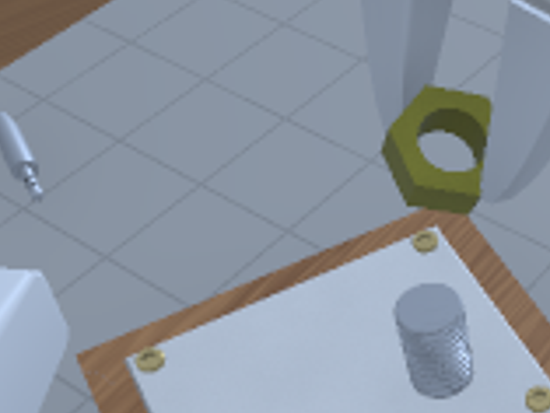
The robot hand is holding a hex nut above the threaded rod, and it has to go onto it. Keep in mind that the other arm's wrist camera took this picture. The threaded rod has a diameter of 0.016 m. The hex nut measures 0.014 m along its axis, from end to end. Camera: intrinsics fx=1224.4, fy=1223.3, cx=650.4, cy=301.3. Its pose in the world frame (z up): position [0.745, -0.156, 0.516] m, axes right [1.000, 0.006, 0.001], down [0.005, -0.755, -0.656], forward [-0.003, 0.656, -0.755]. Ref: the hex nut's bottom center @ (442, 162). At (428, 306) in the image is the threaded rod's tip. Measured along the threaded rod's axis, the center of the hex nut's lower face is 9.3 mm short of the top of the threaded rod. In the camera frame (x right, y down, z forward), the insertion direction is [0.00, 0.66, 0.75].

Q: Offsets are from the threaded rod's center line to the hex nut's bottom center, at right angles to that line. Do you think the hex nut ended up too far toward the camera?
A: No

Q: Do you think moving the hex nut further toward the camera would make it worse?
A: No

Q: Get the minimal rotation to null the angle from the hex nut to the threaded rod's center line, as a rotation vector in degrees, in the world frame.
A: [-22, -20, 0]

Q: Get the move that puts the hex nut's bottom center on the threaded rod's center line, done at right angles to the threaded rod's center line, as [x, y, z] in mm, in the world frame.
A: [0.2, -38.2, 0.0]

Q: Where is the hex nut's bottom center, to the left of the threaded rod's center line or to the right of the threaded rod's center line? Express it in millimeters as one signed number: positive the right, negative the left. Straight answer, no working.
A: 9.4

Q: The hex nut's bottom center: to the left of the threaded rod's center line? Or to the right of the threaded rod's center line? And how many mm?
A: right, 9.4 mm

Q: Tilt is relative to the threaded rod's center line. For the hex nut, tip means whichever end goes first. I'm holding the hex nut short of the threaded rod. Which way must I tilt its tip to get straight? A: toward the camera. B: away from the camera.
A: A

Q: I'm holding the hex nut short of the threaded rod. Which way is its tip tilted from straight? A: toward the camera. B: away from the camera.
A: B

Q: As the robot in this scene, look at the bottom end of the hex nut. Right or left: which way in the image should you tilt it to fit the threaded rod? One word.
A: right

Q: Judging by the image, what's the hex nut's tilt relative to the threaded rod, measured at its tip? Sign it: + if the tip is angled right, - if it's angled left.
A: -13.4°
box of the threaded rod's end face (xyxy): [396, 282, 460, 330]
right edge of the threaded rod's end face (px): (459, 300)
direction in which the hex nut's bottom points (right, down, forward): [-0.33, 0.29, 0.90]
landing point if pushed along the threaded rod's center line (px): (446, 190)
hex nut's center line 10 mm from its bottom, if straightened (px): (436, 131)
